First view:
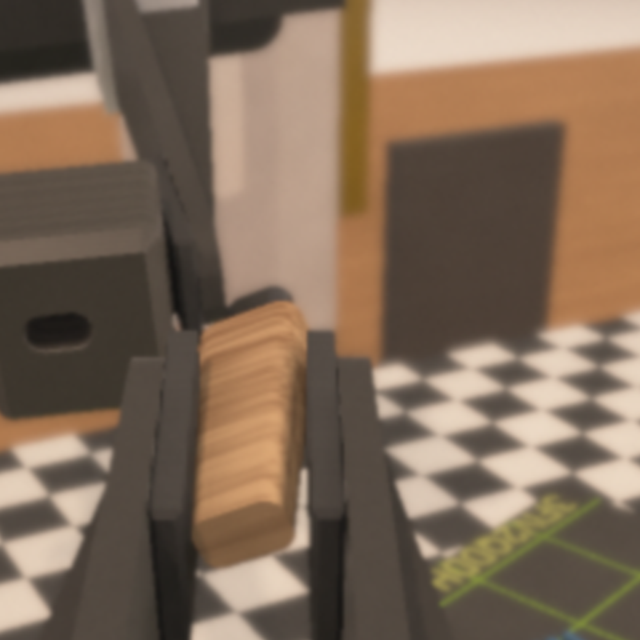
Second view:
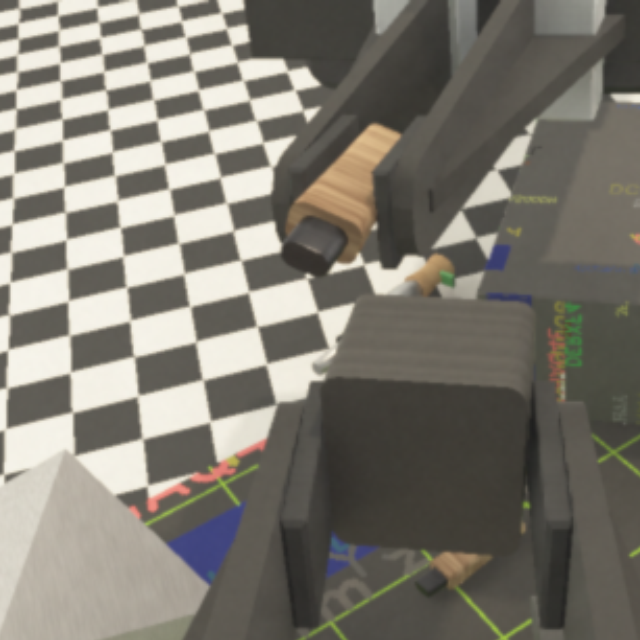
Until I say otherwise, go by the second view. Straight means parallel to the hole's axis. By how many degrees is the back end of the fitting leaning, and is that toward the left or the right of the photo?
5.8°, toward the right.

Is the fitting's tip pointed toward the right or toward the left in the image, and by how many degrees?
Toward the left, 5.8°

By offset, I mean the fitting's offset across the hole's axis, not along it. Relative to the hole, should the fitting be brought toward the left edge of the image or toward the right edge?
It should be brought toward the right edge.

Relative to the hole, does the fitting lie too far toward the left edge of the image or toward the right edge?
It lies too far toward the left edge.

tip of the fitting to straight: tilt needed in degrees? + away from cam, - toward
-4.8°
